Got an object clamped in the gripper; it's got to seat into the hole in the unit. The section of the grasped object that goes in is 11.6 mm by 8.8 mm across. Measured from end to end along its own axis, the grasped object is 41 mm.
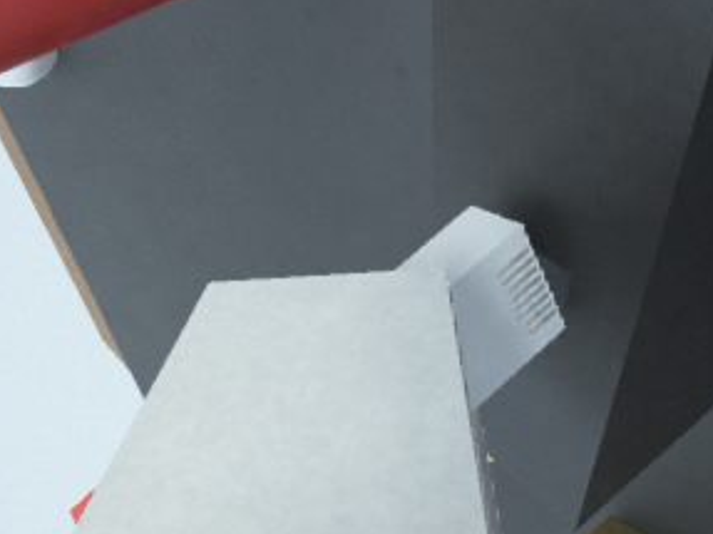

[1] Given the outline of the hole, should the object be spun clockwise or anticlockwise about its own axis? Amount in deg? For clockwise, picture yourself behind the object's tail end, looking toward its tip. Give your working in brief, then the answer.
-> Across its tip, its midline runs from [497, 212] to [542, 313]
Matched to the hole, that would run from [516, 223] to [524, 302]
So it's rolled about 22° anticlockwise
So: Clockwise, 22 deg

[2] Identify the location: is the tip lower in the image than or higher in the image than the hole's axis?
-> Higher

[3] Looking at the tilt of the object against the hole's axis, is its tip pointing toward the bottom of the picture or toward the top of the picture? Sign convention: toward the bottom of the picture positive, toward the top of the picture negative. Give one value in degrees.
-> -5

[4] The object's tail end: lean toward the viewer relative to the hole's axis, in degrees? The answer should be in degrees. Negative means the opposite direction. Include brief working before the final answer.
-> If it were straight, the object would be seen about 58° from end-on
It's seen about 68° from end-on
Its tail end leans 68 - 58 = 10° away from the viewer, so its tip points toward the viewer
So: -10

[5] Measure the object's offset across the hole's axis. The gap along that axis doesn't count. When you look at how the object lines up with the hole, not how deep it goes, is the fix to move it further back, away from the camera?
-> Yes
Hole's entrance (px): [533, 299]
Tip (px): [520, 265]
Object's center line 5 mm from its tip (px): [478, 302]
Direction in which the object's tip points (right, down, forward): [0.74, -0.65, 0.17]
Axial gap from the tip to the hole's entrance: 1.4 mm
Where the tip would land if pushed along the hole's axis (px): [532, 257]
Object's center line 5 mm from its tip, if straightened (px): [478, 295]
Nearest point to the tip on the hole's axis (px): [522, 307]
